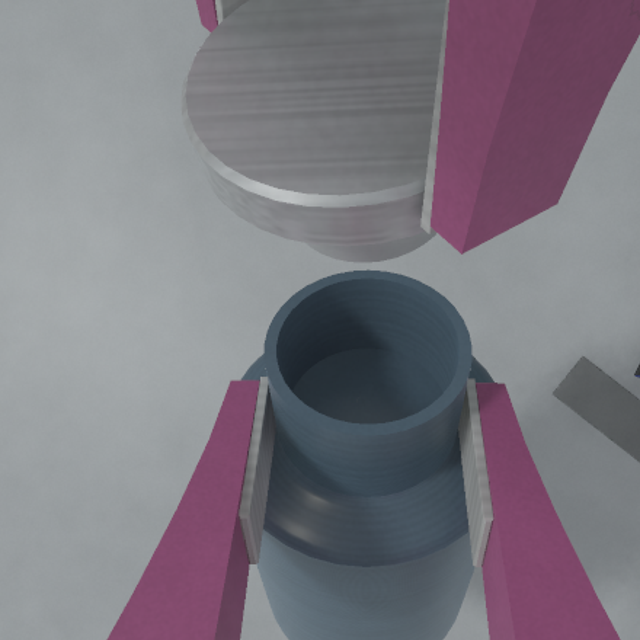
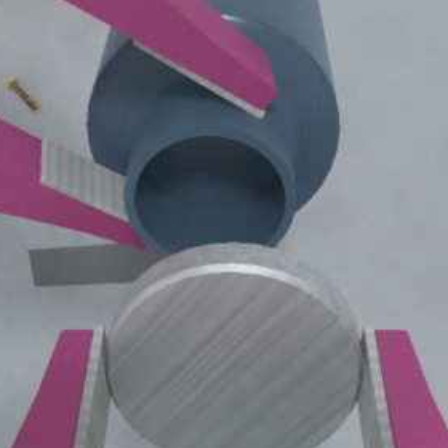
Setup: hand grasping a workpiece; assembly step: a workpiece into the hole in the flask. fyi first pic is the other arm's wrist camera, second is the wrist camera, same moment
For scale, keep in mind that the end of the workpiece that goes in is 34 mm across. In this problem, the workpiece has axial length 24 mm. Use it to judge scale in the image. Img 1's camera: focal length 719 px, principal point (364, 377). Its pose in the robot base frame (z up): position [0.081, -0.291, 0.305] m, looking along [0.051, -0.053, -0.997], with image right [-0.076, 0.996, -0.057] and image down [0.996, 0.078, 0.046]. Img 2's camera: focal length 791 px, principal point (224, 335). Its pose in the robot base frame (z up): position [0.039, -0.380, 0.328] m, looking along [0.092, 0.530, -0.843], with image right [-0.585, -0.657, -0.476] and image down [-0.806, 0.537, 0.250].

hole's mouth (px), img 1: (368, 346)
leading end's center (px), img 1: (369, 195)
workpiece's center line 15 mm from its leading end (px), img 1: (360, 122)
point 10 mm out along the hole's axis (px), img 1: (368, 311)
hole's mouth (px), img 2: (210, 203)
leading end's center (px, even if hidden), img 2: (236, 305)
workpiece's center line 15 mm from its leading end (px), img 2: (234, 348)
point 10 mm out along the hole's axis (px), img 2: (208, 229)
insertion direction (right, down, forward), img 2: [0.01, -0.69, 0.72]
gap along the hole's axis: 30 mm
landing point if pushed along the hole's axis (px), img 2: (237, 220)
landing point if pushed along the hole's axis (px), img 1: (368, 314)
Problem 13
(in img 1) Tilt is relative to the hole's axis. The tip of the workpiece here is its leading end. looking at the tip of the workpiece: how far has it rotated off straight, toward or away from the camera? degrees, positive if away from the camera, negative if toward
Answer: +6°
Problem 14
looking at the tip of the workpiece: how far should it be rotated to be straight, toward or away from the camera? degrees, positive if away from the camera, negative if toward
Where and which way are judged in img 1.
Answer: -6°
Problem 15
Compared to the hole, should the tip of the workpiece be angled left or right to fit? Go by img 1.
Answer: Left.
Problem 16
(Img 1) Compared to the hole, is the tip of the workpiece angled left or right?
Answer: Right.
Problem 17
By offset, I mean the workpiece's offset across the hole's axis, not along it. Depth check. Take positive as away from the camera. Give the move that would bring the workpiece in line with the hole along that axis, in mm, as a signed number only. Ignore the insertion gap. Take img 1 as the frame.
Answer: -8
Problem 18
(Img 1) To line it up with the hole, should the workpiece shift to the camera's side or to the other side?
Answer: the camera's side
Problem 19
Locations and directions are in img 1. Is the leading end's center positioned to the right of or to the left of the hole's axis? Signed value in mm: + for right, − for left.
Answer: 0
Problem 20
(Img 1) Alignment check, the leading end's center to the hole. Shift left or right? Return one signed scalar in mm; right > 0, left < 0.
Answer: 0
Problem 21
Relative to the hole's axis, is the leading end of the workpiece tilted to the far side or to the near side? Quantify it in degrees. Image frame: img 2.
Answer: 8° to the far side
